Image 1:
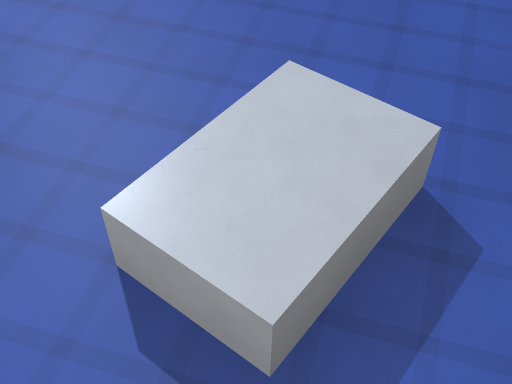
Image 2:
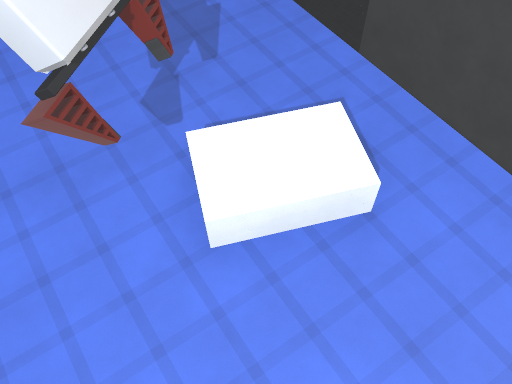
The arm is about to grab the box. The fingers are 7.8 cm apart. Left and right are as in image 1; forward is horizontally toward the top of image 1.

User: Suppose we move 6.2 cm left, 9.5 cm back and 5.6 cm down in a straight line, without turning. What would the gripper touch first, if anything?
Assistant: The box
